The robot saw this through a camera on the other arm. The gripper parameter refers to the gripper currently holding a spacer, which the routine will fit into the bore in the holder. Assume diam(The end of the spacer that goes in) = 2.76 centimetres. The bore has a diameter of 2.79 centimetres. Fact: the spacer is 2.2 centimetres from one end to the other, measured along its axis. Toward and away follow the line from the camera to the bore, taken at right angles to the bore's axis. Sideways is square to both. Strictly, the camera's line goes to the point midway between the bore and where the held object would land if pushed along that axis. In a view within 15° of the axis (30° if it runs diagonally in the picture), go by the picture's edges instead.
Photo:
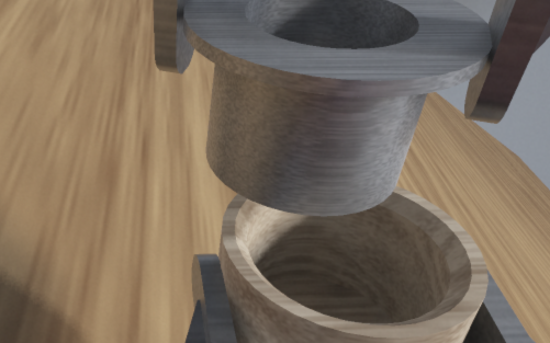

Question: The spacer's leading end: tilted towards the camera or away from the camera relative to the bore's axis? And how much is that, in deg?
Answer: 0°
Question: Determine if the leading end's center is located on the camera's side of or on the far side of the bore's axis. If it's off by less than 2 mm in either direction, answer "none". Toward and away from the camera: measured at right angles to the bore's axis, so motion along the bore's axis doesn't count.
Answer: far side
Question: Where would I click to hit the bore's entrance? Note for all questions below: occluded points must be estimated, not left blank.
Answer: (346, 239)
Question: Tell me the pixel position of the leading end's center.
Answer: (298, 157)
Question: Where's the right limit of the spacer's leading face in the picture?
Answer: (397, 178)
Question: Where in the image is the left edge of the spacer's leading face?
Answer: (209, 139)
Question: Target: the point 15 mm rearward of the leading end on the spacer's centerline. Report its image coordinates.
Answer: (317, 67)
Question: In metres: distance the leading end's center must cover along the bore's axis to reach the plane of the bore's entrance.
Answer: 0.0081 m
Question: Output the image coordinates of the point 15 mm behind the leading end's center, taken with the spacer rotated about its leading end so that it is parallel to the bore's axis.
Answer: (316, 66)
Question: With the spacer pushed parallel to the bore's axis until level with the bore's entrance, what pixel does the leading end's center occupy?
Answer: (289, 199)
